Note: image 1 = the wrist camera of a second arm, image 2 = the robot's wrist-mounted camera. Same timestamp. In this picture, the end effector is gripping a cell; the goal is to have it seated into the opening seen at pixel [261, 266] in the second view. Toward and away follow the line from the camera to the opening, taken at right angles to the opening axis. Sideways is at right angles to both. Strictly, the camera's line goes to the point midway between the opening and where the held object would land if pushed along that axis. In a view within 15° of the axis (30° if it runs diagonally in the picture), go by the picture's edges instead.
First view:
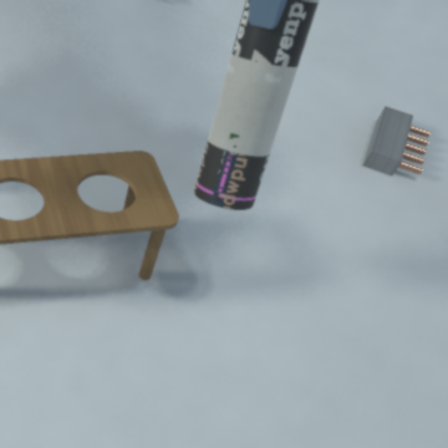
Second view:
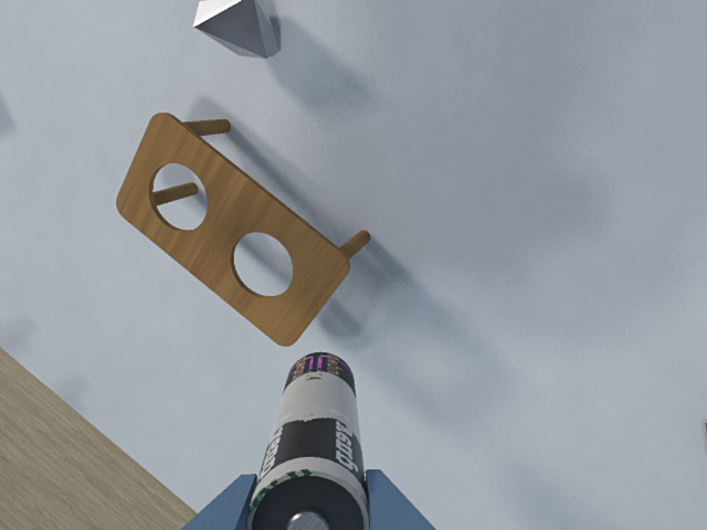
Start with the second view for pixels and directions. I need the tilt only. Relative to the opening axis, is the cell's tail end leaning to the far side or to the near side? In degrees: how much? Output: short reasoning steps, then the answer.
Leading end at (320,384)
50 mm back along its center line: (313,468)
If it were straight, that would be at (236,504)
The difference has a component of 65.0 px to the near side
At about 3.37 px/mm, that's 65.0 / 3.37 = 19.3 mm
Its tail end leans asin(19.3 / 50) = 23° that way, so its leading end points to the far side
Final answer: Near side, 23°
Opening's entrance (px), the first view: (107,190)
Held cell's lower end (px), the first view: (223,199)
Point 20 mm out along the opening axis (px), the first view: (115,147)
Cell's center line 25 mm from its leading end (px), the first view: (243,128)
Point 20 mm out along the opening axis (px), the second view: (226,288)
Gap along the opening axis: 6.6 mm
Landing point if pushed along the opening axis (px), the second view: (328,373)
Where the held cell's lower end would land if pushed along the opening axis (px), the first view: (217,212)
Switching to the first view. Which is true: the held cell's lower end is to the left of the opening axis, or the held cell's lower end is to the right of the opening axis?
Right
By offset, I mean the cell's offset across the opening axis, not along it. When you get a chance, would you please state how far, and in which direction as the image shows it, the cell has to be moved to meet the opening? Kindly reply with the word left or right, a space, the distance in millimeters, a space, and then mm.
left 40.3 mm
